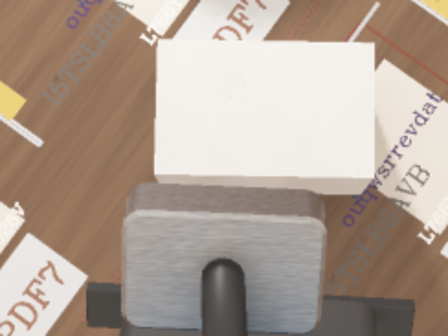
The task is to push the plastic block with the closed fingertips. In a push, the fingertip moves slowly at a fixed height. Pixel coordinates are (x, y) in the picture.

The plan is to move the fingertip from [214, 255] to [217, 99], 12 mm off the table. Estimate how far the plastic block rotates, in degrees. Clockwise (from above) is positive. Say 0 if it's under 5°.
37
